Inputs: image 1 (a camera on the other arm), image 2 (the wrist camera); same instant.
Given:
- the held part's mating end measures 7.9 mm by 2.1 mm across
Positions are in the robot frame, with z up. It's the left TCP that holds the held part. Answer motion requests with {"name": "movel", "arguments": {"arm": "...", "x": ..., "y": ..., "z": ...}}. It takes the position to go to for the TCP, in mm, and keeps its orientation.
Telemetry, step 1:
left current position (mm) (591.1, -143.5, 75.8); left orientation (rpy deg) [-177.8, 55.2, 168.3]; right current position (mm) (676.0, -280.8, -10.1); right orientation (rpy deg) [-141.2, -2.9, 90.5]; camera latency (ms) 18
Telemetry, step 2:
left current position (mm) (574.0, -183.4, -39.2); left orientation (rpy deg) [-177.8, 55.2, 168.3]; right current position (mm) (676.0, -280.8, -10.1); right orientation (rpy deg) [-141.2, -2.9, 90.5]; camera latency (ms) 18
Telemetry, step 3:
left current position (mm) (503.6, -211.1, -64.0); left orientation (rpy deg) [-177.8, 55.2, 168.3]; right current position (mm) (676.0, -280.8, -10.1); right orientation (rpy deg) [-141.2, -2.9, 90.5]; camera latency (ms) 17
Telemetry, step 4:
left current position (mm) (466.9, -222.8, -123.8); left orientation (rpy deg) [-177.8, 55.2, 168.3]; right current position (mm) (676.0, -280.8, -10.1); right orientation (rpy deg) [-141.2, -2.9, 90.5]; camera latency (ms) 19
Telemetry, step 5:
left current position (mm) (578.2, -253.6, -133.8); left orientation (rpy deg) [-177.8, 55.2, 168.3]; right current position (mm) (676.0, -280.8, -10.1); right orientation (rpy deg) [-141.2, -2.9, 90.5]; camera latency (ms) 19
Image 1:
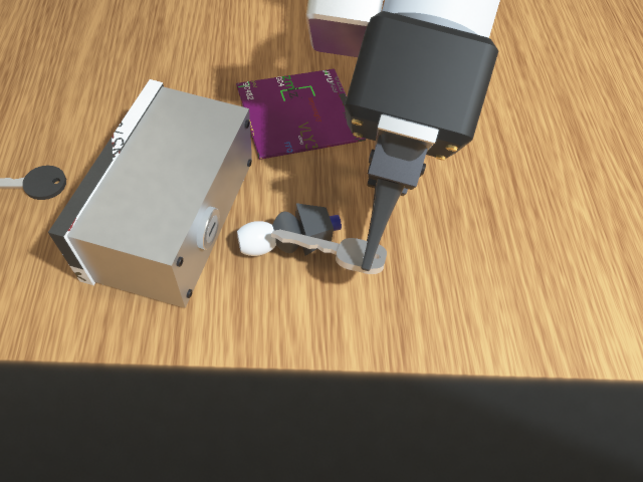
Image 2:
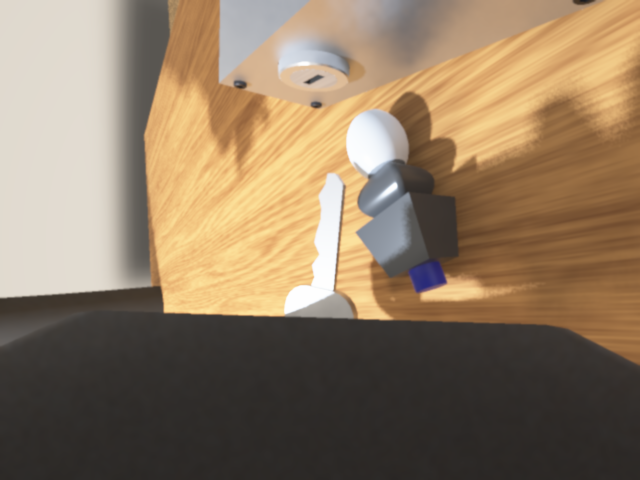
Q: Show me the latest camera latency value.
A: 19 ms
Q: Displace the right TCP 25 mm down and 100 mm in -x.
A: {"name": "movel", "arguments": {"arm": "right", "x": 576.0, "y": -280.8, "z": -35.1}}
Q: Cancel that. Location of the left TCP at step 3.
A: (503.6, -211.1, -64.0)
